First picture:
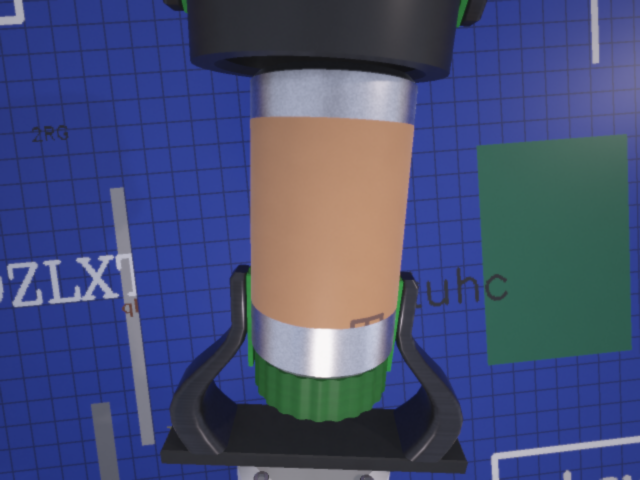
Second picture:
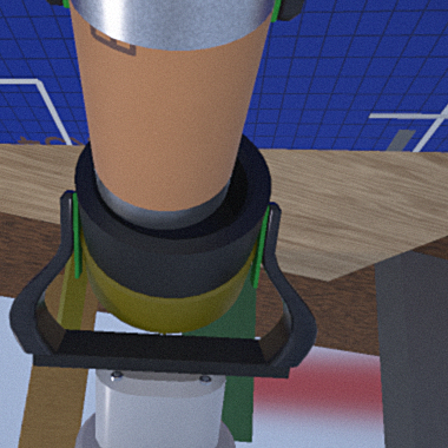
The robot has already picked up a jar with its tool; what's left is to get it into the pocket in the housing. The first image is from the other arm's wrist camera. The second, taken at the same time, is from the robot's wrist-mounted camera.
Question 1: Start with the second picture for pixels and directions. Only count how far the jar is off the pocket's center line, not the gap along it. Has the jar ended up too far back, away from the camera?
No
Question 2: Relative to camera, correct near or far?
Far
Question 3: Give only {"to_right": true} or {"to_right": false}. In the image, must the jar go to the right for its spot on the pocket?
{"to_right": true}
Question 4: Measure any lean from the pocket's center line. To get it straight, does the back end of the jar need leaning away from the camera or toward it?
Away from the camera
